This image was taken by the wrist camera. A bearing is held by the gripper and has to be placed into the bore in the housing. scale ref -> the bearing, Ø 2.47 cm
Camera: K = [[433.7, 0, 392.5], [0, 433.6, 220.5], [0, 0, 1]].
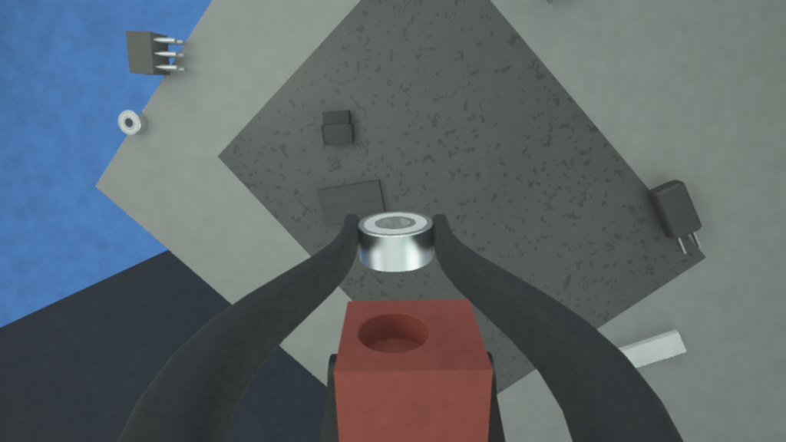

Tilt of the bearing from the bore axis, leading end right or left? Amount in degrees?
Right, 1 deg
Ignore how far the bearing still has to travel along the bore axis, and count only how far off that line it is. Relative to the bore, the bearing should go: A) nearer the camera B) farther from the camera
B
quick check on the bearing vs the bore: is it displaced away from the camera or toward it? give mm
toward the camera, 1.2 mm
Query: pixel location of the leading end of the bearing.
(396, 255)
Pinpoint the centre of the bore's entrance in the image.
(393, 330)
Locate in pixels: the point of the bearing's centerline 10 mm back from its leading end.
(395, 227)
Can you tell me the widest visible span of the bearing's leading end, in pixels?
74 px
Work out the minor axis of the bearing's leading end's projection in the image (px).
29 px
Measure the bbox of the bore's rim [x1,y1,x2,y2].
[358, 312, 429, 352]
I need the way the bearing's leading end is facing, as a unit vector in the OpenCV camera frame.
[0.04, 0.95, 0.32]
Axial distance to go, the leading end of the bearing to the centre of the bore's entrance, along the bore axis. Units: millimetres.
29.9 mm
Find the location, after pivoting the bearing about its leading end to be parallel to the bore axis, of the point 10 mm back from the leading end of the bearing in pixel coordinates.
(396, 227)
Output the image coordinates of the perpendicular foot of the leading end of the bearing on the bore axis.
(392, 254)
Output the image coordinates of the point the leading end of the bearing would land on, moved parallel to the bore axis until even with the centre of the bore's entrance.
(397, 332)
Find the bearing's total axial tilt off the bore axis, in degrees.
1 deg
